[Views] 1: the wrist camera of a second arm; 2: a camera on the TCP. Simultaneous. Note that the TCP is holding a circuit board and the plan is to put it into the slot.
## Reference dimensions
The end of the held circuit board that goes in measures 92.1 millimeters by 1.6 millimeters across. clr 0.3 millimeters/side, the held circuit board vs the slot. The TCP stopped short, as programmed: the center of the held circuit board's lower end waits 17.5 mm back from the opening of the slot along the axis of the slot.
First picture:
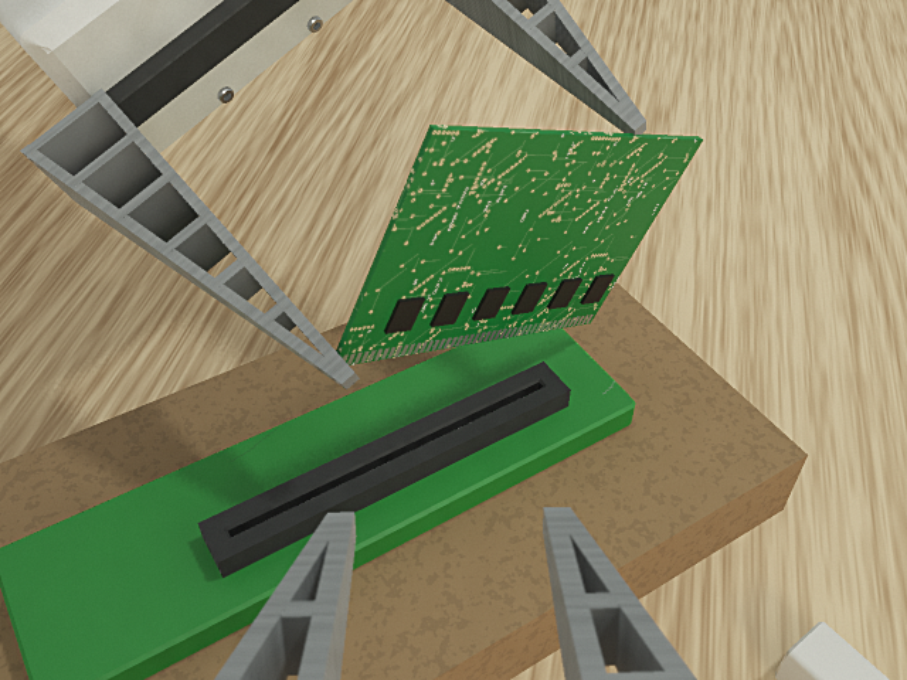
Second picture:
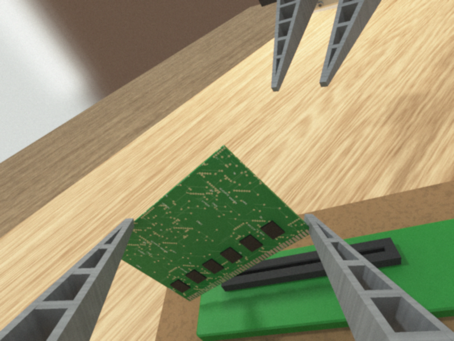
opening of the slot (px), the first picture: (396, 452)
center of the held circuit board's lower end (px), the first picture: (476, 341)
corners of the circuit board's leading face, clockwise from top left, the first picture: (338, 362), (581, 321), (585, 324), (341, 367)
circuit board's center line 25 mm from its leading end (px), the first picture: (515, 267)
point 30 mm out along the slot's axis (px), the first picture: (391, 373)
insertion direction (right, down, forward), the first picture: [-0.02, 0.70, 0.72]
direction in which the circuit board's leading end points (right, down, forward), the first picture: [-0.39, 0.73, 0.56]
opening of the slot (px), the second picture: (301, 263)
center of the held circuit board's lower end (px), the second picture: (244, 270)
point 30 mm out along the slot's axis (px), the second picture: (289, 233)
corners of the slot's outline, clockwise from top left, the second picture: (231, 273), (380, 247), (382, 251), (231, 276)
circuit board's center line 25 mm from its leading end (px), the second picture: (212, 246)
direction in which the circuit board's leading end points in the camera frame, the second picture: [0.69, 0.63, 0.35]
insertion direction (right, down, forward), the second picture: [0.37, 0.73, 0.57]
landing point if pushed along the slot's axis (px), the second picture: (254, 284)
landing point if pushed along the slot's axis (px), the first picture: (475, 385)

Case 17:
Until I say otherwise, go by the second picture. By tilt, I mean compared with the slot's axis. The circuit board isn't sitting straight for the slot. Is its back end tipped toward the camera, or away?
Away

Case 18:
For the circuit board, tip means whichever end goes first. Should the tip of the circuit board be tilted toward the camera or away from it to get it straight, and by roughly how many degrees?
Away from the camera, 13°

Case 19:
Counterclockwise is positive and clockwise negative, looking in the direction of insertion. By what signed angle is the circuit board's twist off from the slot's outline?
+3°

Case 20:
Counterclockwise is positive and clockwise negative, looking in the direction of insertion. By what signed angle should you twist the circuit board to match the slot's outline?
-3°

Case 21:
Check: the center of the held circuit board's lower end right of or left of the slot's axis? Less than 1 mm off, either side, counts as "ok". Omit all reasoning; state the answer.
left

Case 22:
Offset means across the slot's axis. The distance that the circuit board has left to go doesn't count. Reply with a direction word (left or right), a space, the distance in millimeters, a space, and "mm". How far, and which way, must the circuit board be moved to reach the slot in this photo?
right 31.2 mm
